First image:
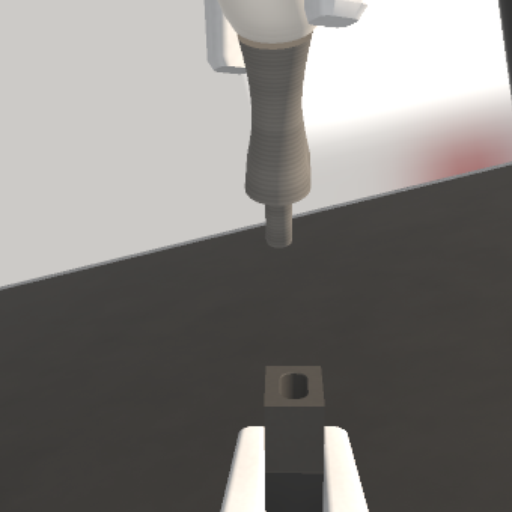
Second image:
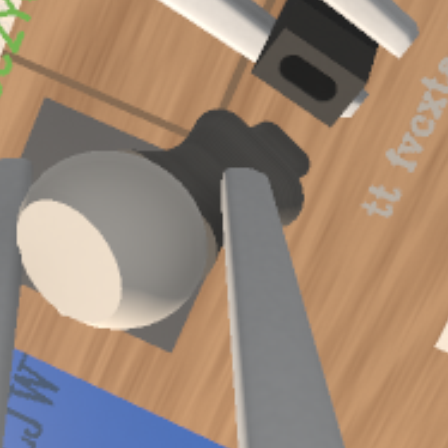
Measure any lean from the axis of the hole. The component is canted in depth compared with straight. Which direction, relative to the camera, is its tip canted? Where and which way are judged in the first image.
Away from the camera
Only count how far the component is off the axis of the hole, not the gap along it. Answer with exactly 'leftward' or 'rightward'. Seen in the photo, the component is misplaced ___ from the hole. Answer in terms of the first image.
leftward
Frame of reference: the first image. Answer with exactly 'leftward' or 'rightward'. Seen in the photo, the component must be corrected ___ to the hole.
rightward
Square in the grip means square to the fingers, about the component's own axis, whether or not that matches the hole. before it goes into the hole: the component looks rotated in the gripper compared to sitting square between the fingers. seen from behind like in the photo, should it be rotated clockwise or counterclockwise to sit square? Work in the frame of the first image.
counterclockwise
